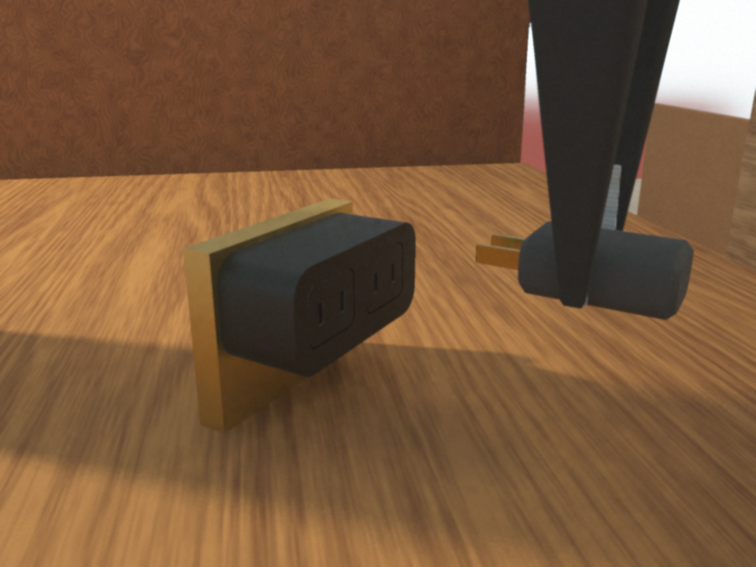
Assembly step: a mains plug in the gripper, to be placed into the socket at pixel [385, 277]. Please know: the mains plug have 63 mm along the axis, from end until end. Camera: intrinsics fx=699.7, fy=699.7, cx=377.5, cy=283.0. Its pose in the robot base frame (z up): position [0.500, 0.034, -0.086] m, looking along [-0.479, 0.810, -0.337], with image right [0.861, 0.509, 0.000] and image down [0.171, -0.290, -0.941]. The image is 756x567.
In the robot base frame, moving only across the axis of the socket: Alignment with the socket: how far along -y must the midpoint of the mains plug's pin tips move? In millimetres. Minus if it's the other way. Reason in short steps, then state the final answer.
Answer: Move toward the bottom of the picture ≈ 16.4 mm, along [0.00, -0.34, -0.94]
Move to the far side ≈ 6.2 mm, along [0.00, 0.94, -0.34]
y: 16.4 × -0.34 + 6.2 × 0.94 = 0.3 mm
So: -0.3
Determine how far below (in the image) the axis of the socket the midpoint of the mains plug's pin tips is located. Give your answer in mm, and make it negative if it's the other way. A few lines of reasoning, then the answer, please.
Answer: Tip at (484, 247), socket at (385, 277)
Gap along the axis ≈ 38.4 mm
Pushed straight in, it lands at (385, 232)
Its miss has a component of 44.7 px toward the top of the picture
Scale that way ≈ 2.73 px/mm
Offset = 44.7 / 2.73 = 16.4 mm
So: -16.4
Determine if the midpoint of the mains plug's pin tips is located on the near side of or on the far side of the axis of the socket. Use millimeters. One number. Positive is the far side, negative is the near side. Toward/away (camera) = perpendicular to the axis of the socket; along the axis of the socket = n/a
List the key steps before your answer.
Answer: Tip at (484, 247), socket at (385, 277)
Gap along the axis ≈ 38.4 mm
Pushed straight in, it lands at (385, 232)
Its miss has a component of 8.1 px to the near side
Scale that way ≈ 1.3 px/mm
Offset = 8.1 / 1.3 = 6.2 mm
So: -6.2
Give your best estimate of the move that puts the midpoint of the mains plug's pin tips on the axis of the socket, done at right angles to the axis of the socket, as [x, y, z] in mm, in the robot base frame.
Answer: [0.0, 0.3, -17.5]
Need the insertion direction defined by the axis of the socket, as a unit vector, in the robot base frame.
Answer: [-1.00, 0.00, 0.00]
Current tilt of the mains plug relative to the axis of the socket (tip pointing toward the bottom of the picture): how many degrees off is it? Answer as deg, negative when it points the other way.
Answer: 0
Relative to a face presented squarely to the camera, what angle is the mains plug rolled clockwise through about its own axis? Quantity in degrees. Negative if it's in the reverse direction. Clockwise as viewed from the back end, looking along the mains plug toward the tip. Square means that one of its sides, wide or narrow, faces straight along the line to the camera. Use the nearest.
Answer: -19
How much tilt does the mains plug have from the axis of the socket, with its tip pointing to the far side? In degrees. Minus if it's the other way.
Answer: 0
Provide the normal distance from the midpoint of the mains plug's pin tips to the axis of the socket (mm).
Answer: 17.5 mm
